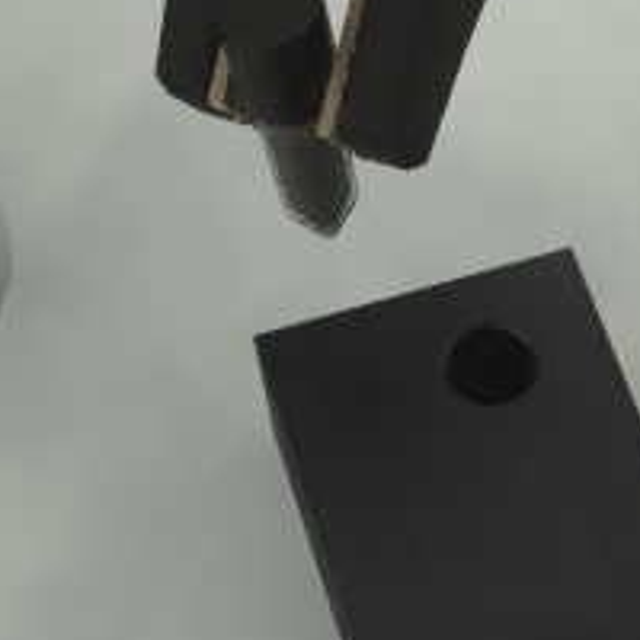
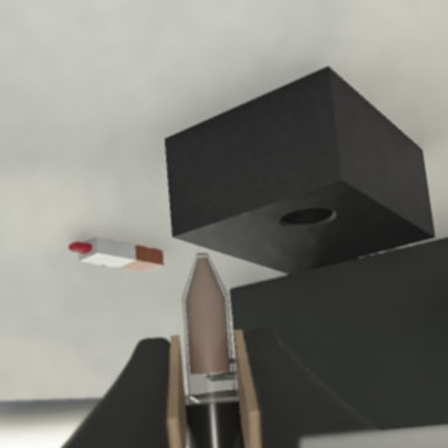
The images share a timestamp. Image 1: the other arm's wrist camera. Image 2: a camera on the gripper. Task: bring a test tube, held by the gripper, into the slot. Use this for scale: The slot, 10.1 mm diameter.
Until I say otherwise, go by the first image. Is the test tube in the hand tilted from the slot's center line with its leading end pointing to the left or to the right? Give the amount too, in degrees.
4° right
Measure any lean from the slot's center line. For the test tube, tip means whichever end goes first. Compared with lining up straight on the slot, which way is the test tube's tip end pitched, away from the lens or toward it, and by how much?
Away from the lens, 6°
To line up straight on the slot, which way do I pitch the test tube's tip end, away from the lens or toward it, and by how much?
Toward the lens, 6°
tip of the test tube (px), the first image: [329, 230]
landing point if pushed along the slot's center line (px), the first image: [334, 270]
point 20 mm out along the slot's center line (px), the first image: [490, 253]
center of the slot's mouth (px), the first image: [490, 363]
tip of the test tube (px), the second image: [202, 253]
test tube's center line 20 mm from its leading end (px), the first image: [301, 124]
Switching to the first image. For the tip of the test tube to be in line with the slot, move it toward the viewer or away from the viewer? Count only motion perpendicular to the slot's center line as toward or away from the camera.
toward
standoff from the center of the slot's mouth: 0.007 m
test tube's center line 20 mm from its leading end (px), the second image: [209, 362]
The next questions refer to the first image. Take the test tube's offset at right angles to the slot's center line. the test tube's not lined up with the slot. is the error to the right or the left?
to the left
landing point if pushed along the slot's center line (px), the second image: [198, 215]
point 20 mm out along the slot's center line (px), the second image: [318, 318]
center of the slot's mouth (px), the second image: [307, 218]
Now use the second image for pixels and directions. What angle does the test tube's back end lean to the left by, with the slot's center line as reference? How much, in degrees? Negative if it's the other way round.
1
